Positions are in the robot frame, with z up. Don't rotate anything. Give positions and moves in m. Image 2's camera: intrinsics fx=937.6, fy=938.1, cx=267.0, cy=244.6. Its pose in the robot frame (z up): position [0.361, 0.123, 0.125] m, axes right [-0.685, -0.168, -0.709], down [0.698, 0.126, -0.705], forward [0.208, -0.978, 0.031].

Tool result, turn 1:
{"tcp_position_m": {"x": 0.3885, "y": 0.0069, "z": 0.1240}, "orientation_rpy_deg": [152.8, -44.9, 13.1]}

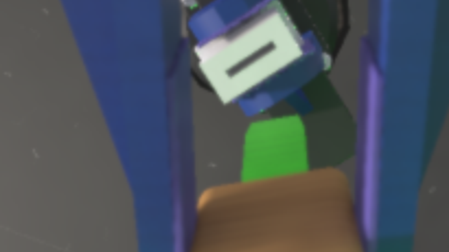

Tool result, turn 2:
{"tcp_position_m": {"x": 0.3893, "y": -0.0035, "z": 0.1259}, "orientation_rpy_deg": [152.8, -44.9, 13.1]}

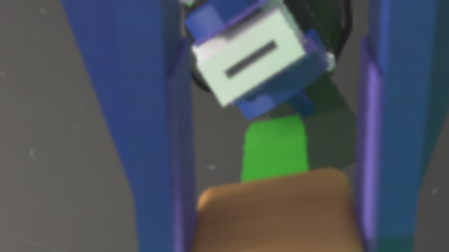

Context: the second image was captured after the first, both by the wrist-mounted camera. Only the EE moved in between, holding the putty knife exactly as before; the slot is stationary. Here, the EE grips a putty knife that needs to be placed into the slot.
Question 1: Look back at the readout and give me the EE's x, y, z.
{"x": 0.3893, "y": -0.0035, "z": 0.1259}

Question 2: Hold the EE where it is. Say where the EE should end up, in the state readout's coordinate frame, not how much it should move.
{"x": 0.3893, "y": -0.0035, "z": 0.1259}

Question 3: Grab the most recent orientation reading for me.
[152.8, -44.9, 13.1]

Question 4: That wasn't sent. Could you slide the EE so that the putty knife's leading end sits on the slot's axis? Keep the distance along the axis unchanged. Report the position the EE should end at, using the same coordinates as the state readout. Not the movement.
{"x": 0.3847, "y": -0.0007, "z": 0.1360}
